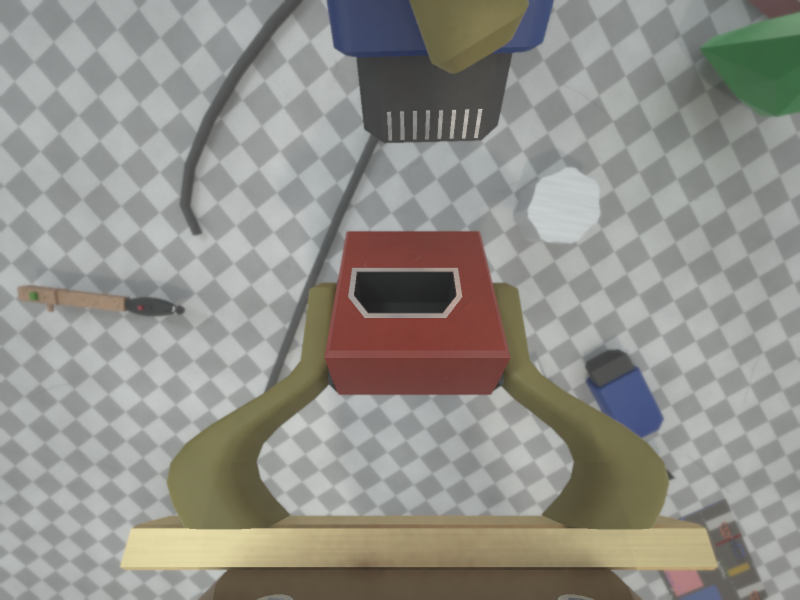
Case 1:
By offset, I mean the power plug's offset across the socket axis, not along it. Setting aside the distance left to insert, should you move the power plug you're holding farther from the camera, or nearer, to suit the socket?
Nearer
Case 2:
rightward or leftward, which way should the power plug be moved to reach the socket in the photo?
leftward
